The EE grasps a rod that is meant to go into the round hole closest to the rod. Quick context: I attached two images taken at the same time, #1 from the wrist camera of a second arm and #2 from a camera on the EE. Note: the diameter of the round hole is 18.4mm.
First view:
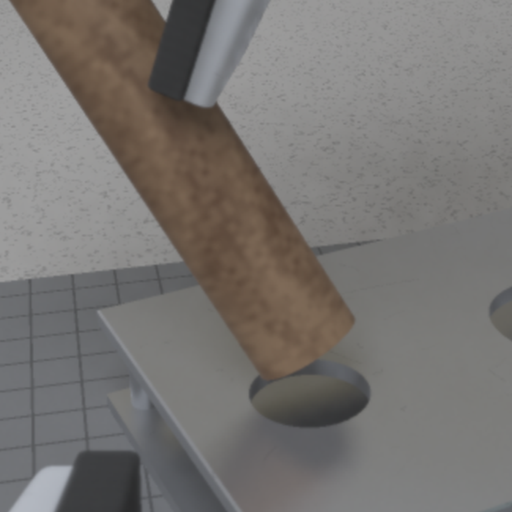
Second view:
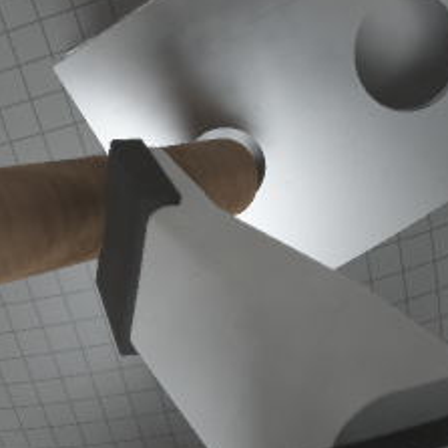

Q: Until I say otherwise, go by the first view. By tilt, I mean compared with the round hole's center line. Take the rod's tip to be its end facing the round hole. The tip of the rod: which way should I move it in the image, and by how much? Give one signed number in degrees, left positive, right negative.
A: 31°

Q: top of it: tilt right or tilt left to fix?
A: right

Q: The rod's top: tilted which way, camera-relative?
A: Away from the camera.

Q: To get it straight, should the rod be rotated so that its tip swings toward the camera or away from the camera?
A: Away from the camera

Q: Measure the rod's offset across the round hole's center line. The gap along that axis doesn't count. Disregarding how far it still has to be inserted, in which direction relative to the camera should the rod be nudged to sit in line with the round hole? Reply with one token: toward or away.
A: toward

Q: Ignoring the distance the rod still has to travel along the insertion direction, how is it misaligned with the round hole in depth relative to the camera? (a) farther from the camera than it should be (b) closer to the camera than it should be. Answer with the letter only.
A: a
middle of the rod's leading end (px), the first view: (307, 346)
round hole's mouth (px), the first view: (309, 391)
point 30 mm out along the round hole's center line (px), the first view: (307, 211)
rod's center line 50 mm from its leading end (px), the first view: (117, 56)
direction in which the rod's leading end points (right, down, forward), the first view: [0.54, 0.82, 0.21]
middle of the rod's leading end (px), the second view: (223, 177)
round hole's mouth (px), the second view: (224, 169)
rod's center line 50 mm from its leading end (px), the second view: (53, 215)
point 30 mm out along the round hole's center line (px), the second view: (226, 224)
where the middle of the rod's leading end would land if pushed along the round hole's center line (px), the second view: (223, 166)
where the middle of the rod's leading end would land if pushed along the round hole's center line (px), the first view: (308, 389)

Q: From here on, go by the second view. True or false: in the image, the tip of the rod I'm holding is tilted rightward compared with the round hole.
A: True

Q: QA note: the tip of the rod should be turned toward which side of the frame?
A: Left
